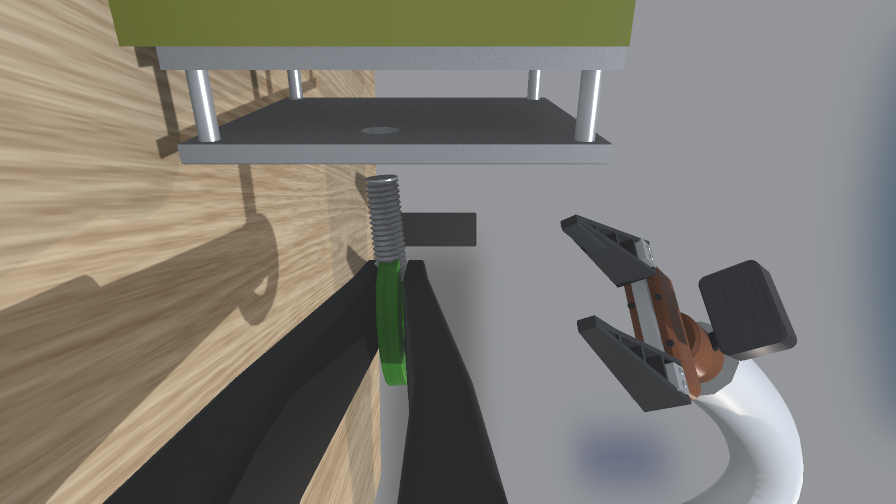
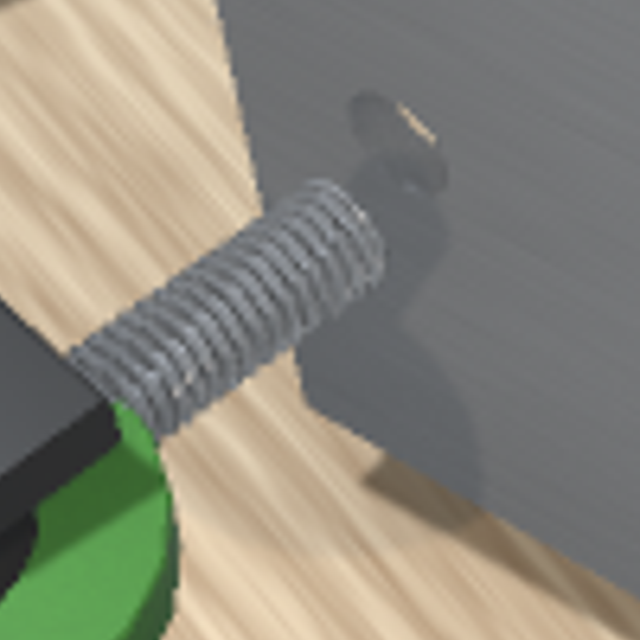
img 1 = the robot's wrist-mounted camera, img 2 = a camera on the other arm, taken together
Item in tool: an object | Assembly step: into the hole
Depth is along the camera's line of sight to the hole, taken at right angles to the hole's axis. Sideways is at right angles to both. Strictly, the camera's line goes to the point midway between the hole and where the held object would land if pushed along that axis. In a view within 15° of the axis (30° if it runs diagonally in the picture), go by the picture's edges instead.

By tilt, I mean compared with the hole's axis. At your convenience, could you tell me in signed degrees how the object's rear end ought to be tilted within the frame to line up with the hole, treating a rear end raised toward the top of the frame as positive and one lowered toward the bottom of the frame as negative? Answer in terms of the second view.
-8°
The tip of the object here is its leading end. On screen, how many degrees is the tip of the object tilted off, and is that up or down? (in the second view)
8°, down
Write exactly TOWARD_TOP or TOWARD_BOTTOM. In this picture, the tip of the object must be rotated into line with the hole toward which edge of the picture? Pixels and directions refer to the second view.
TOWARD_TOP
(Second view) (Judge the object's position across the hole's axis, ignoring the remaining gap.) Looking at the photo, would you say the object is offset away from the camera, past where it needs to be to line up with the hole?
No
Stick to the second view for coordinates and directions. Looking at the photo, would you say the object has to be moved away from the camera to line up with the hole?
Yes
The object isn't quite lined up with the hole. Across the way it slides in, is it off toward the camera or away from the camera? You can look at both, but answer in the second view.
toward
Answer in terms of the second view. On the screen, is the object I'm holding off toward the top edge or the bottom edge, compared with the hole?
bottom
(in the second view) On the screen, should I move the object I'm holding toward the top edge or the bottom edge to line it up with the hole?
top
